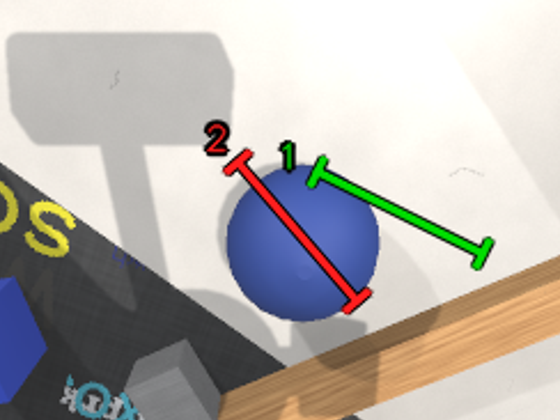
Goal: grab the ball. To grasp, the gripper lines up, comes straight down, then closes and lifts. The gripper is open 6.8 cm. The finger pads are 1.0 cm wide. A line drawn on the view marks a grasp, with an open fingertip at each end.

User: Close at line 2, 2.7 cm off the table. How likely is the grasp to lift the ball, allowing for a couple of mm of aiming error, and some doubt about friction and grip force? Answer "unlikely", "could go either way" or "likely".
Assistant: likely
